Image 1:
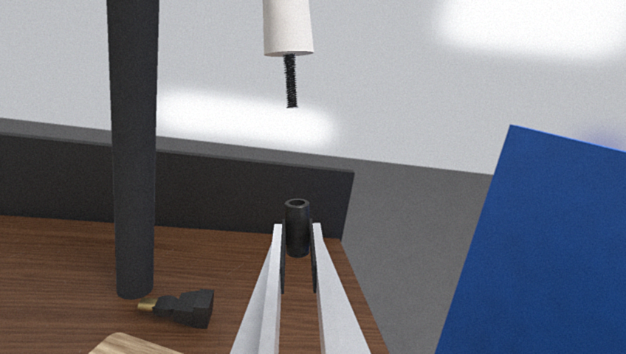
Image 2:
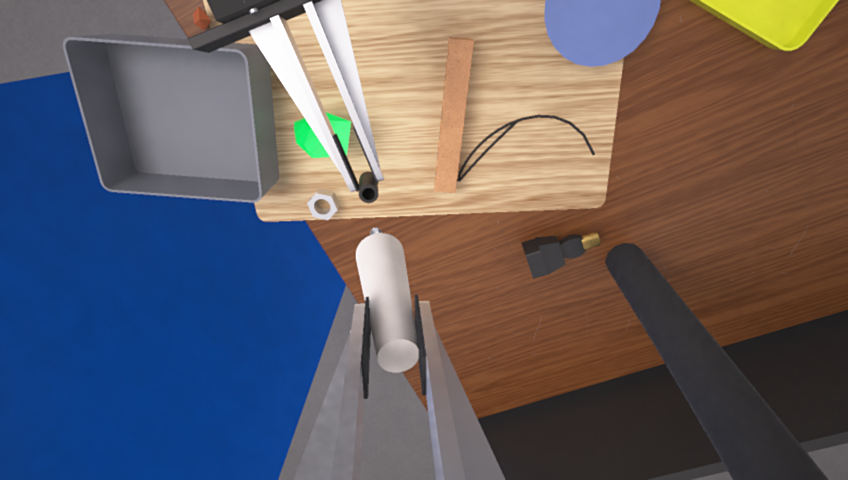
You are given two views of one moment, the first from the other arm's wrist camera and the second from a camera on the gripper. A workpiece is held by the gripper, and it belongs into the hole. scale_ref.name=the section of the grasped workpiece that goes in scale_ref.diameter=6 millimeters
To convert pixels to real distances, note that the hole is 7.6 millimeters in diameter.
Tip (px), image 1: [292, 108]
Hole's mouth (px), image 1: [296, 202]
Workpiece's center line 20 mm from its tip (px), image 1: [289, 61]
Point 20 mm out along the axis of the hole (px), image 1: [296, 161]
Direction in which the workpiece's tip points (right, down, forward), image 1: [0.05, 0.97, 0.25]
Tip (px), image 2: [375, 232]
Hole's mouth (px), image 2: [368, 194]
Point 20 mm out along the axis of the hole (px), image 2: [368, 206]
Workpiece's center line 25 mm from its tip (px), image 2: [380, 256]
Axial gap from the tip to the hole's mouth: 43.3 mm
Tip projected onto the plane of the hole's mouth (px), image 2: [374, 202]
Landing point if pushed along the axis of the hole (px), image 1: [294, 198]

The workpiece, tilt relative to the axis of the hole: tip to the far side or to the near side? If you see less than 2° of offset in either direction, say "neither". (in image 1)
Near side

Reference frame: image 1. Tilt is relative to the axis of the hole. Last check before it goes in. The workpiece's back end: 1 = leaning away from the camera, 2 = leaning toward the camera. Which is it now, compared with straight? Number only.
1

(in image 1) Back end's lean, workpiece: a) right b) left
b

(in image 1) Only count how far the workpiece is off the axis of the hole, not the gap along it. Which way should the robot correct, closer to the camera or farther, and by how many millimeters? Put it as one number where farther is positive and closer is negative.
-5.9 mm

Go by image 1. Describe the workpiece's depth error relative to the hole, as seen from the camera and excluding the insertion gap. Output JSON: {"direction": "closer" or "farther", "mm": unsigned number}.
{"direction": "farther", "mm": 5.9}

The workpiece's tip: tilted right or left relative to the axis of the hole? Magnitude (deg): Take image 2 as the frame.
3° left
